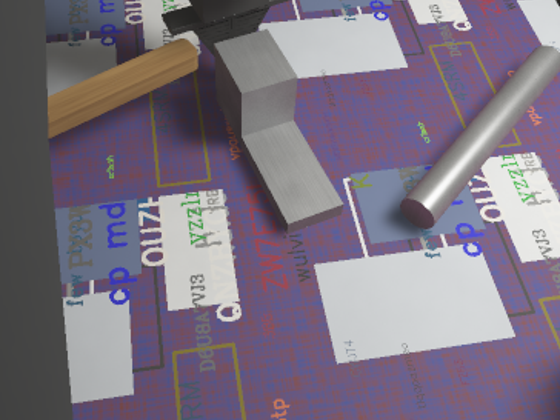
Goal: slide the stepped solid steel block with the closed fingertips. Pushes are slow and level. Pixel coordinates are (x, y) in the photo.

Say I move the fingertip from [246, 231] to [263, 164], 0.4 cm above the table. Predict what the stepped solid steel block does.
It slides, and turns counterclockwise by about 15° (seen from above).
